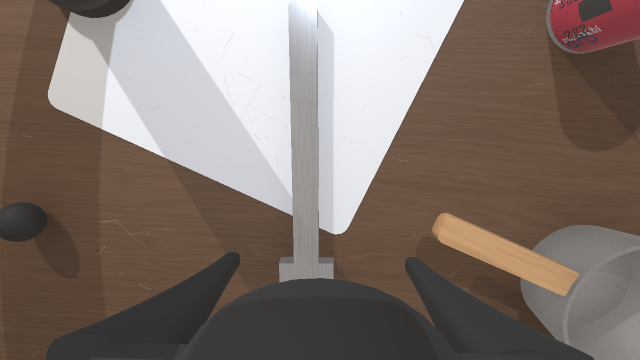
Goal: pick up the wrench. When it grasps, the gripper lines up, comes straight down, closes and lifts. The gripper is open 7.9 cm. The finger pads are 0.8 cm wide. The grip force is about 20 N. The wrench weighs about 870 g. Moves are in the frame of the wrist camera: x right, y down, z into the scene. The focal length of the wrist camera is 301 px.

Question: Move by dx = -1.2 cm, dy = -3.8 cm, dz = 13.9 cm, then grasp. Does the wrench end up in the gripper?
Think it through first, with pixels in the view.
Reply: Open fingertips: [266, 179] and [350, 181]
Their height above the table: 0.7 cm
Way in: clear.
The fingers overlap it by 0.7 cm from their tips.
Width at the pads: 2.3 cm
Once gripped, the pads press on it head-on.
Weight: about 870 g
Center of mass: [305, 185], 0.4 cm horizontally from the middle of where it's gripped
The pads can hold that.
Answer: Yes.
